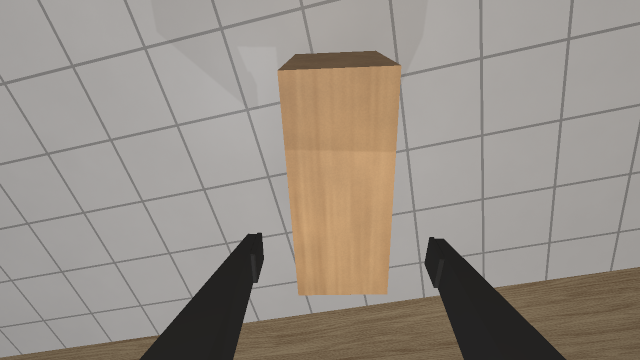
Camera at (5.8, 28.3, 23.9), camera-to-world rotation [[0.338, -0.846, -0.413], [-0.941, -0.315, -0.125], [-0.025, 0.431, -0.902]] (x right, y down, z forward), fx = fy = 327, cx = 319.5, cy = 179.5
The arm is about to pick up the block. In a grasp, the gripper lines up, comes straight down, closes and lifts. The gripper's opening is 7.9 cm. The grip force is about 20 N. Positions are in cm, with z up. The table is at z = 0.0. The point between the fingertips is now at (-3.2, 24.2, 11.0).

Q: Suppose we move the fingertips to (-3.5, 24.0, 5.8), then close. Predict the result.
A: It's held firmly, and lifts cleanly.

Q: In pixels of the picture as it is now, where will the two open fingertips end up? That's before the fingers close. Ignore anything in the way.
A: (279, 200) and (403, 203)

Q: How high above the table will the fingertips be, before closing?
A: 5.8 cm

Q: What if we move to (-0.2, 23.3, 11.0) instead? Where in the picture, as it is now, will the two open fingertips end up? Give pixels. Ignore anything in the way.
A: (299, 201) and (475, 205)

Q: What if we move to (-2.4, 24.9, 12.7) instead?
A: (246, 251) and (431, 256)
